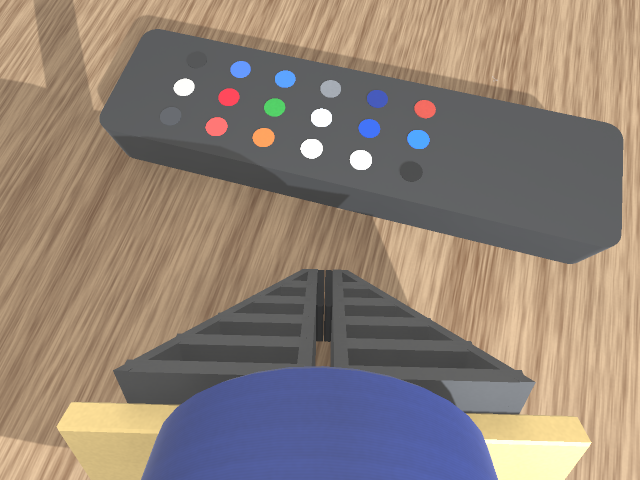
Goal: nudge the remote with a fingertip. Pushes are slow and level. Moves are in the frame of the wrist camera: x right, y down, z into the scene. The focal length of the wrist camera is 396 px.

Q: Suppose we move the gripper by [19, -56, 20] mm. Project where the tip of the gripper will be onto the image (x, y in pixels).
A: [378, 124]

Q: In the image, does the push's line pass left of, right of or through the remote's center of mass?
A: Right of it

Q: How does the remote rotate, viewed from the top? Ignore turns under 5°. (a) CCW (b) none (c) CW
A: a

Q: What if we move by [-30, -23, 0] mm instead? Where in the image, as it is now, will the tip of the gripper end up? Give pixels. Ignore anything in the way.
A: [226, 211]

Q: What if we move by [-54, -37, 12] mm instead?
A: [166, 174]
